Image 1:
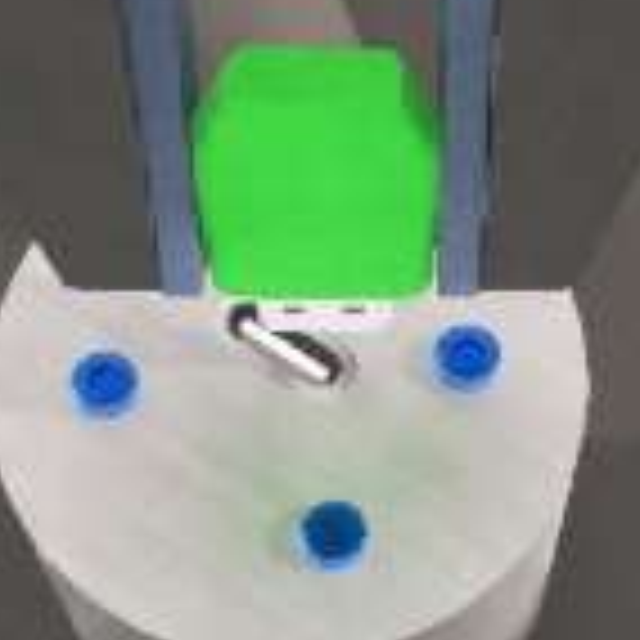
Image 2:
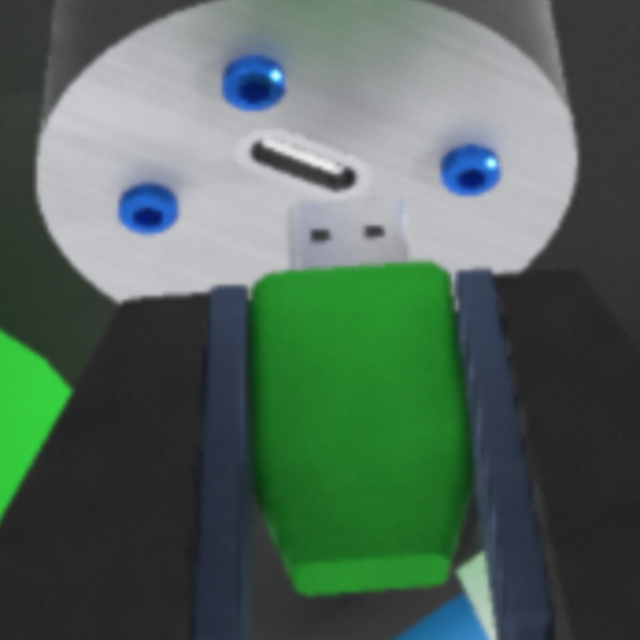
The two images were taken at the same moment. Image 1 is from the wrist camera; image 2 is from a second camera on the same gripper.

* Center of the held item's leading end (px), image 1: (324, 315)
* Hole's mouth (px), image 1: (283, 344)
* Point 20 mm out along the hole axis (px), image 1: (266, 198)
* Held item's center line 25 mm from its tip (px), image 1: (315, 103)
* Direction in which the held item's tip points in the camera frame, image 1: [-0.01, 0.35, 0.94]
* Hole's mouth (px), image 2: (303, 164)
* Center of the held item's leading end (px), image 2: (345, 208)
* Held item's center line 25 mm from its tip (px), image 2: (368, 534)
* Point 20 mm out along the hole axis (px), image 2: (312, 406)
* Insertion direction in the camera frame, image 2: [-0.06, -0.64, 0.77]
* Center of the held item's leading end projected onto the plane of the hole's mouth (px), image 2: (342, 161)
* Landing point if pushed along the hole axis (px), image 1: (326, 343)

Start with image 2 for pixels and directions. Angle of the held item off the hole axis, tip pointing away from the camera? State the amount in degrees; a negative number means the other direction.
1.2

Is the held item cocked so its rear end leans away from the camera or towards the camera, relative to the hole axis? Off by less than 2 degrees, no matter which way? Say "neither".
neither

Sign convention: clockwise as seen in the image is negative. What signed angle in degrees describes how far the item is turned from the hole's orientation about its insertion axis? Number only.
34.8

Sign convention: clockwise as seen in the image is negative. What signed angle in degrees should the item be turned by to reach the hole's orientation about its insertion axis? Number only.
-34.8

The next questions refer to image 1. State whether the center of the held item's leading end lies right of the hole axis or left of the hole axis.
Right

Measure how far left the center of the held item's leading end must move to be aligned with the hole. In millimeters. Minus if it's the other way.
3

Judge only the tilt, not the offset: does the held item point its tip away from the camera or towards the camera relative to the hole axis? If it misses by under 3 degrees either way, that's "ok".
ok
